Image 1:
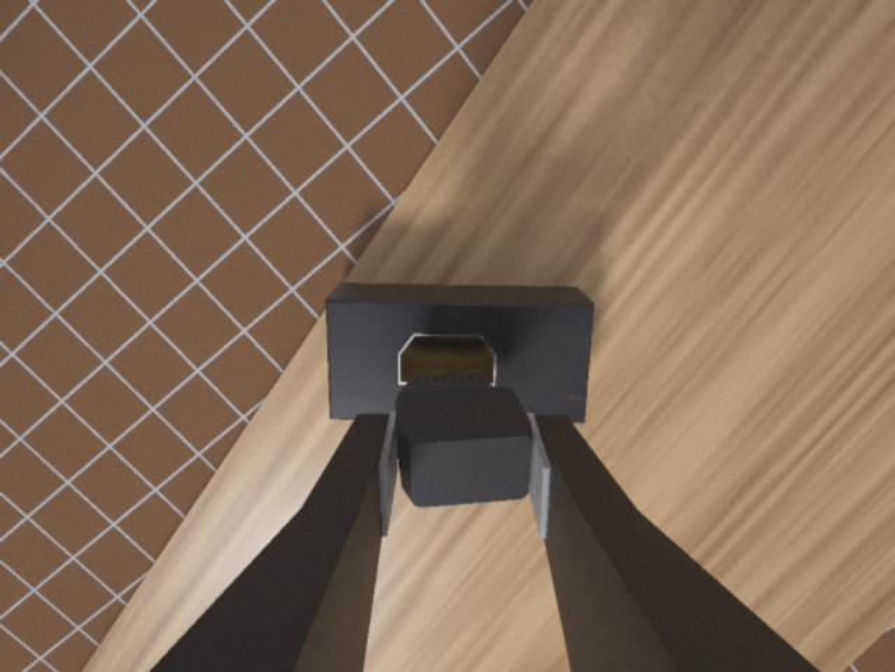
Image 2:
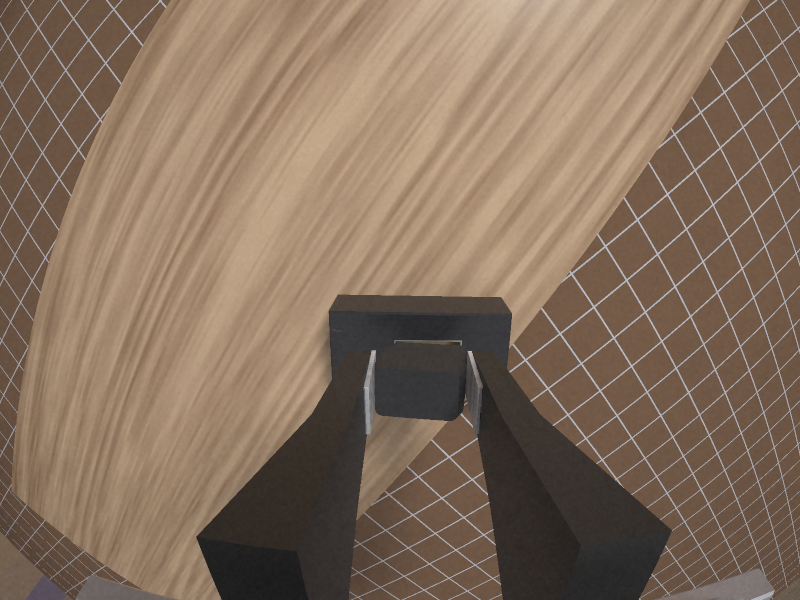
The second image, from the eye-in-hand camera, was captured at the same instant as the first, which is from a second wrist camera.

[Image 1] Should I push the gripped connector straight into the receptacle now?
No. Swing the gripped connector's tail end 9° to the left and 6° toward the viewer, pivoting on its leading end. Move the gripped connector 4.8 mm toward the viewer. Then slide it straight in.
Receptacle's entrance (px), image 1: [447, 359]
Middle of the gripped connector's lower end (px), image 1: [446, 396]
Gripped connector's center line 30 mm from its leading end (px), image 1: [469, 465]
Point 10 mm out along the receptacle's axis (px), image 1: [447, 372]
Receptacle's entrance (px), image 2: [427, 356]
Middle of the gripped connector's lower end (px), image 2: [429, 360]
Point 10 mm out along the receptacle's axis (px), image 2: [428, 368]
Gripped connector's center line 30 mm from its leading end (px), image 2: [417, 392]
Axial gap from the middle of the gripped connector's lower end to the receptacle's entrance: 13.6 mm
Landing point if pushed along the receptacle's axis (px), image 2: [428, 345]
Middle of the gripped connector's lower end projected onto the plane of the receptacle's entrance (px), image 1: [446, 377]
